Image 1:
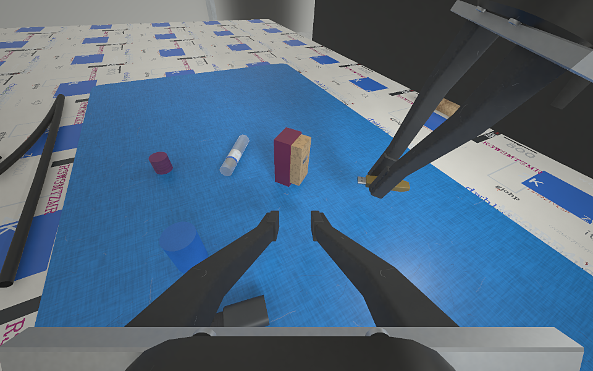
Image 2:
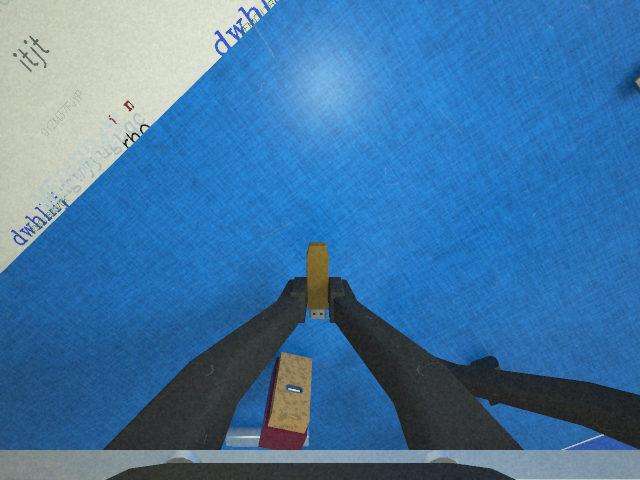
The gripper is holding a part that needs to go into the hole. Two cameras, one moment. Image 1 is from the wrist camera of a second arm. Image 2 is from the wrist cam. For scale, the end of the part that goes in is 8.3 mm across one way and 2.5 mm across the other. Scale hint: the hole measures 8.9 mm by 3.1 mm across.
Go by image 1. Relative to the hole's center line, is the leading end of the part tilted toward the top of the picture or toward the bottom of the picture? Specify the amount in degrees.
11° down
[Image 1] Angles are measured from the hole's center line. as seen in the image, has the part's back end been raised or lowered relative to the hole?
it's been raised.
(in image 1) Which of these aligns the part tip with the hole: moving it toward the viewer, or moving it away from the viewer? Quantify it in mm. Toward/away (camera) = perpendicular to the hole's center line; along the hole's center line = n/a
2.6 mm toward
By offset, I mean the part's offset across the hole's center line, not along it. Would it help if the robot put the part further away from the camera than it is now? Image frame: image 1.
No
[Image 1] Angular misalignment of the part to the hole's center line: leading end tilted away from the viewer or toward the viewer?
toward
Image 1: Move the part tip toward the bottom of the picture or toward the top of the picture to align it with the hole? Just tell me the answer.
up
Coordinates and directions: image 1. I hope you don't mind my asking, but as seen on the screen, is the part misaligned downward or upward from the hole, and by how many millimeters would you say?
Downward, 2.2 mm
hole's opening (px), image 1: (305, 159)
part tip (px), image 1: (357, 179)
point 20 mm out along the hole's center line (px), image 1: (325, 166)
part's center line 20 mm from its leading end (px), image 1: (381, 183)
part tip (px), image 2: (317, 317)
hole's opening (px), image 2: (294, 388)
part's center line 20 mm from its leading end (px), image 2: (317, 284)
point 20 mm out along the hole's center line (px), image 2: (303, 363)
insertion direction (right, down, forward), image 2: [-0.28, 0.87, 0.41]
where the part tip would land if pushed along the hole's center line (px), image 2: (293, 383)
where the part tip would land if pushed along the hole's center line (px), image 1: (305, 162)
